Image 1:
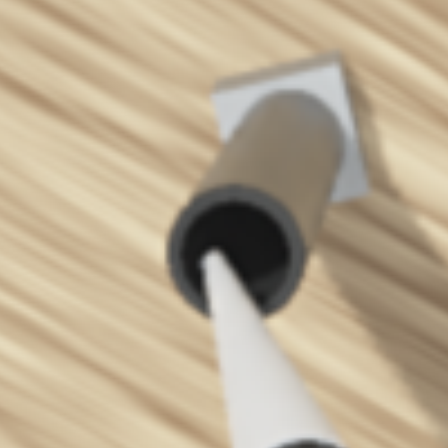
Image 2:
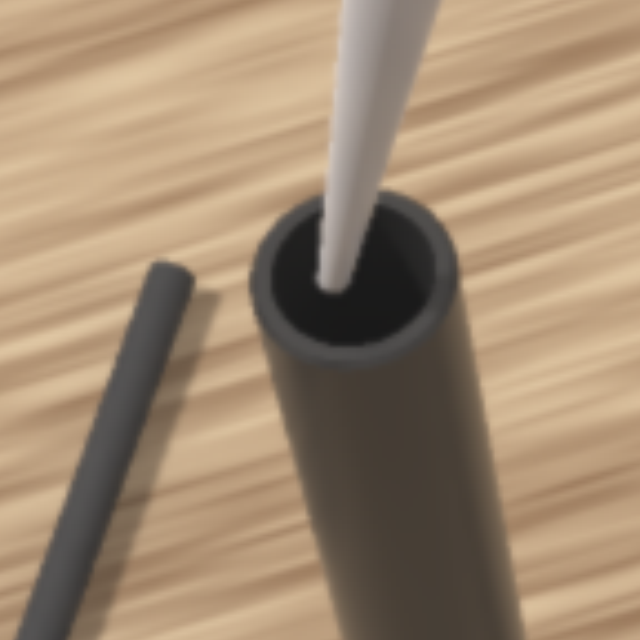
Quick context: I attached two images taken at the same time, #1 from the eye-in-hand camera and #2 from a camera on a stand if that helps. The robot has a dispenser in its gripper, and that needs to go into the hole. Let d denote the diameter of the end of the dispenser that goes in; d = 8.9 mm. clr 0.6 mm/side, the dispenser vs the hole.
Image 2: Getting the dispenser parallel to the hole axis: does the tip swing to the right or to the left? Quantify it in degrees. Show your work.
Tip at [333, 279]
20 mm back along its center line: [375, 72]
If it were straight, that would be at [290, 96]
The difference has a component of 88.3 px to the right
At about 18.07 px/mm, that's 88.3 / 18.07 = 4.9 mm
Its rear end leans asin(4.9 / 20) = 14° that way, so its tip points to the left
=> 14° right
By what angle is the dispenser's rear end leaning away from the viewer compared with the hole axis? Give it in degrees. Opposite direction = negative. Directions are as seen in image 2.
2
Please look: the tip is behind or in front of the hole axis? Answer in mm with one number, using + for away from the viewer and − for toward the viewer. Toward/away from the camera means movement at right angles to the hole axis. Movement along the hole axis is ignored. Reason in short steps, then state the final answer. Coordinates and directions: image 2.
Tip at [333, 279], hole at [353, 274]
Gap along the axis ≈ 2.0 mm
Pushed straight in, it lands at [337, 296]
Its miss has a component of 18.3 px toward the viewer
Scale that way ≈ 14.46 px/mm
Offset = 18.3 / 14.46 = 1.3 mm
=> -1.3
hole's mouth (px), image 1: [235, 256]
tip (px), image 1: [214, 262]
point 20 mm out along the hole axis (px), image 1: [213, 301]
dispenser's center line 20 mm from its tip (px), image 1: [242, 338]
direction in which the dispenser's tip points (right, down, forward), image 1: [-0.19, -0.46, 0.87]
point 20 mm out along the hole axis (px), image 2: [312, 92]
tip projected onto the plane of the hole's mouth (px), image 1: [216, 258]
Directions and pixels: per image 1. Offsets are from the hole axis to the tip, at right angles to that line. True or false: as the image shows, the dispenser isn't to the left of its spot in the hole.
False
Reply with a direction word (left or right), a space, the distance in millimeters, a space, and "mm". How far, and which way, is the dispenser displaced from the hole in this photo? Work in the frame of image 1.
left 1.8 mm
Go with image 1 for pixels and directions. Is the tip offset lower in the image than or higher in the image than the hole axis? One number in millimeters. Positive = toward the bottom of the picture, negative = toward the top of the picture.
0.2
